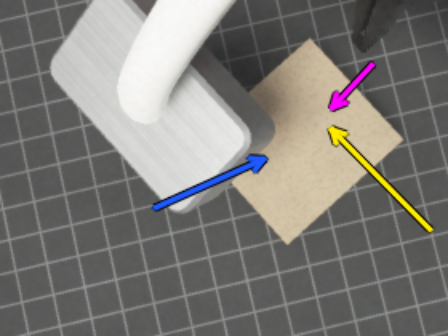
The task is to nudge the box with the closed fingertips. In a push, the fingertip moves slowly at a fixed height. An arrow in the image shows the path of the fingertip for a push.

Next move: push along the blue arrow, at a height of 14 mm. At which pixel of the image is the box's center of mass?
(298, 144)

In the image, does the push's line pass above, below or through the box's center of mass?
Through it

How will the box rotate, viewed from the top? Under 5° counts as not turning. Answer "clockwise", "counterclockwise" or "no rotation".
no rotation
